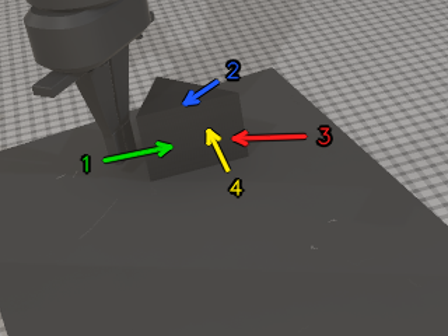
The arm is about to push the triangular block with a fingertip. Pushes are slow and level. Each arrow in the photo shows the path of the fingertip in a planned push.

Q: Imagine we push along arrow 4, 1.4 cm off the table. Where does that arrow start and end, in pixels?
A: From (227, 170) to (208, 131)

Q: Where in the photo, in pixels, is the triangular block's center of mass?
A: (183, 127)

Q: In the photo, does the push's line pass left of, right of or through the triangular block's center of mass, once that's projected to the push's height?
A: Right of it

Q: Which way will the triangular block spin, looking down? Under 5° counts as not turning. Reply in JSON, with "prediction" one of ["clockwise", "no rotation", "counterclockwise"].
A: {"prediction": "counterclockwise"}
